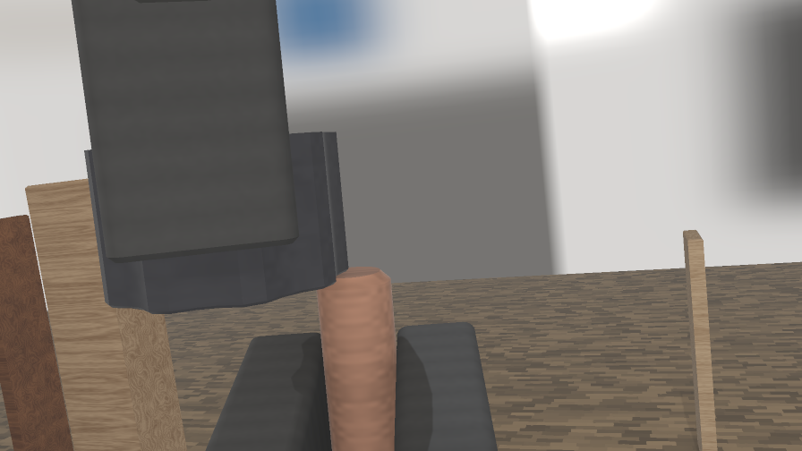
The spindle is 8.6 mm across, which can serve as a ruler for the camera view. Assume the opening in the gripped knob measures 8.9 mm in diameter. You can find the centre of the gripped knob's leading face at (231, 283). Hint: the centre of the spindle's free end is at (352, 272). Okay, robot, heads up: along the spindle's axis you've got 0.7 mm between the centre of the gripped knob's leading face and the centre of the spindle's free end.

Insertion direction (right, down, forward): [0.08, 0.99, 0.13]
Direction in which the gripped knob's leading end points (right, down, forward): [0.08, 0.99, 0.13]
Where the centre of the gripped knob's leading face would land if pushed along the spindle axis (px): (232, 289)
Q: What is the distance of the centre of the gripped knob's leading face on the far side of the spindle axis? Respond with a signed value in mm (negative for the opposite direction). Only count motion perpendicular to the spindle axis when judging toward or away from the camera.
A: -2.4
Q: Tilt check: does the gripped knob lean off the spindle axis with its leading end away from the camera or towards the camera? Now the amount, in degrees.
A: 0 degrees
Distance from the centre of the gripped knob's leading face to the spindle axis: 13.5 mm
